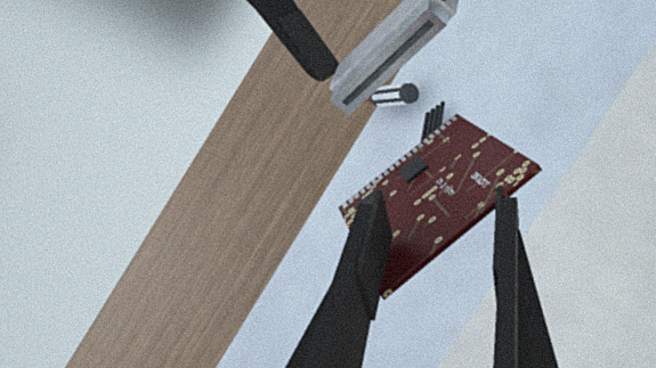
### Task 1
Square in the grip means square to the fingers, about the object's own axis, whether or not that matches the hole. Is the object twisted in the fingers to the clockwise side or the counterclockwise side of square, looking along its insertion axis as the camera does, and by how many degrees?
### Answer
the counterclockwise side, 32 degrees
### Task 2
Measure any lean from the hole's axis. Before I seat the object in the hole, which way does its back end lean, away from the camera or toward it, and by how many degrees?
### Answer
Toward the camera, by 29 degrees.
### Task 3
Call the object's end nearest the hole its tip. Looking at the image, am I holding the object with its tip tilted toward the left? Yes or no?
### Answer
Yes
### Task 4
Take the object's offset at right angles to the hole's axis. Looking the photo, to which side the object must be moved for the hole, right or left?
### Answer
Left
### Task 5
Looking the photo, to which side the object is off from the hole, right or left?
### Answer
Right
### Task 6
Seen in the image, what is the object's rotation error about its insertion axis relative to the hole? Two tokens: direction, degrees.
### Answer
clockwise 14
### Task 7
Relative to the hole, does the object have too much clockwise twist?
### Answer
Yes.
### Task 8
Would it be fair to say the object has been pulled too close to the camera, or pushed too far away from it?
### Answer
pushed
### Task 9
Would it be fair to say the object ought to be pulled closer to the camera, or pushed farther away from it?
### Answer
pulled
